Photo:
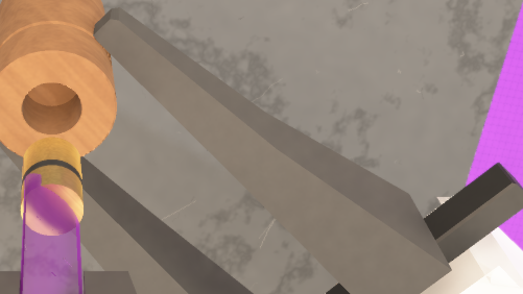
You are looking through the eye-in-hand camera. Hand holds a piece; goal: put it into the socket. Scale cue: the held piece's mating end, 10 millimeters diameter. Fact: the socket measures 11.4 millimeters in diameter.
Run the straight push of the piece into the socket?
Yes. It's lined up and straight, so slide it straight in.
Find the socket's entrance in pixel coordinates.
[51, 109]
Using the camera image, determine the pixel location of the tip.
[51, 160]
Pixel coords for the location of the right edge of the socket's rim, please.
[81, 109]
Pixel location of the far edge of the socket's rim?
[51, 135]
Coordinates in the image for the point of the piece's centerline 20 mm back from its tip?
[52, 234]
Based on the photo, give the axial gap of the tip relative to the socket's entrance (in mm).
17.1
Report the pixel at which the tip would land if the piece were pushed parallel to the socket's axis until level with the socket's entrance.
[51, 109]
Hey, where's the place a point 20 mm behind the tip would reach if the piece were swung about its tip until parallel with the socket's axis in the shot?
[52, 234]
